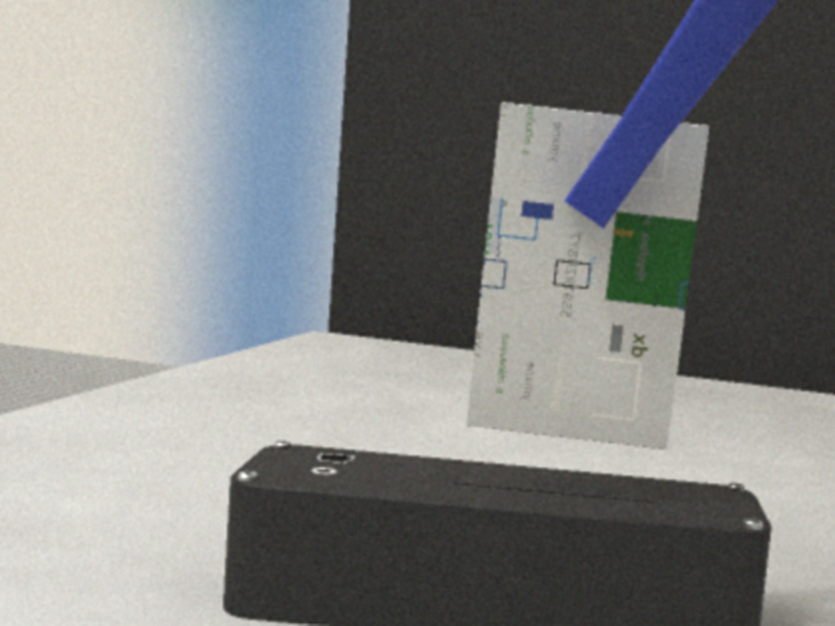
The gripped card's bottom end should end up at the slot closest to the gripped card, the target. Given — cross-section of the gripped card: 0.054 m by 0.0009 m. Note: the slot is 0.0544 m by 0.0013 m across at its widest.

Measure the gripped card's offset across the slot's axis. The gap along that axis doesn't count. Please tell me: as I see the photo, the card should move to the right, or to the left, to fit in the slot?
To the left
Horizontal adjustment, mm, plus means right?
-2 mm
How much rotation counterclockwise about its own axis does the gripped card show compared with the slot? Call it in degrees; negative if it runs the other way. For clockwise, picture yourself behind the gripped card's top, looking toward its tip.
-0.3
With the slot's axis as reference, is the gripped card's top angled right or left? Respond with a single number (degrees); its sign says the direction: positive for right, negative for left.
1.5
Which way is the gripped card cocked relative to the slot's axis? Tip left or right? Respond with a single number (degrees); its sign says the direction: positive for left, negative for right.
1.5
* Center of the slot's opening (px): (552,492)
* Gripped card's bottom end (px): (566,437)
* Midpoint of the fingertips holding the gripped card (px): (583,213)
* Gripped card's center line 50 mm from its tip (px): (588,252)
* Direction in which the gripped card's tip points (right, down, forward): [-0.11, 0.98, 0.14]
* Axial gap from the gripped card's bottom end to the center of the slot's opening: 15 mm
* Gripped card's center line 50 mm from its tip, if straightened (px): (583,251)
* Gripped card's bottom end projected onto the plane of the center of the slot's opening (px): (561,493)
